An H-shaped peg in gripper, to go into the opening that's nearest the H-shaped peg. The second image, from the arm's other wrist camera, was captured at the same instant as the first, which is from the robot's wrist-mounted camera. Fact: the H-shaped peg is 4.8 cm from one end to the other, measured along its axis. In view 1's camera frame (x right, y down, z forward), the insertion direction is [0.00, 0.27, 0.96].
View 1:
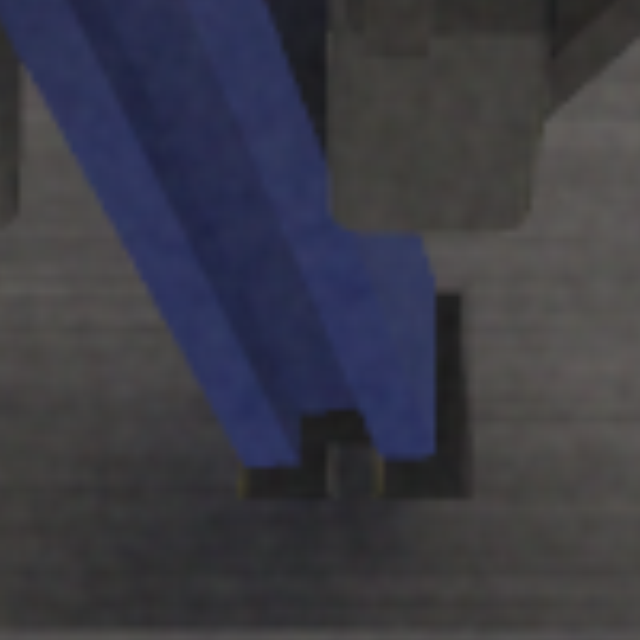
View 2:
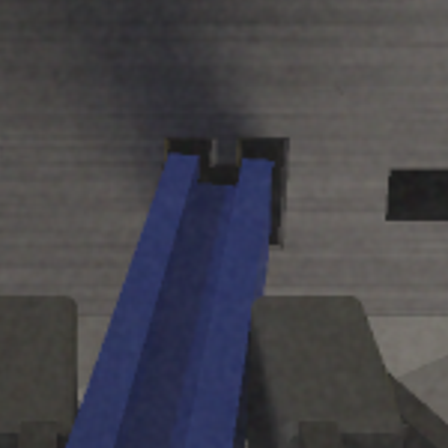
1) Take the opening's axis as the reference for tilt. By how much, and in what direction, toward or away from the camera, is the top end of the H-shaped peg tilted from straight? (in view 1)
2.8° away from the camera

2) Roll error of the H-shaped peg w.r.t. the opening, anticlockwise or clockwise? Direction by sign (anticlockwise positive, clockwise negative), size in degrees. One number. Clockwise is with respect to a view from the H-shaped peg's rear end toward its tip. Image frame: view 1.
0.0

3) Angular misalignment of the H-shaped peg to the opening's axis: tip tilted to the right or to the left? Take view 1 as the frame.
Right

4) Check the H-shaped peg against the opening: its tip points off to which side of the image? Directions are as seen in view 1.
Right
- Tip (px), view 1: (340, 372)
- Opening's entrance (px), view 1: (355, 388)
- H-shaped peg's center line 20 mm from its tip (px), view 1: (253, 170)
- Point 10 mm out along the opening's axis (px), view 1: (357, 307)
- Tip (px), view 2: (219, 205)
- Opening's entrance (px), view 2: (224, 194)
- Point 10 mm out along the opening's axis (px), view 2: (236, 248)
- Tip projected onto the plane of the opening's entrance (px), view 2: (216, 194)
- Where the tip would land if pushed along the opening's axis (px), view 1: (340, 388)

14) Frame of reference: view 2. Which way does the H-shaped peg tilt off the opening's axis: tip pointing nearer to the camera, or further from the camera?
Further

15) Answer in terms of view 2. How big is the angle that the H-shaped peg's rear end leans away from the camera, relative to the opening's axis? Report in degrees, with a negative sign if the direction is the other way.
-5.3
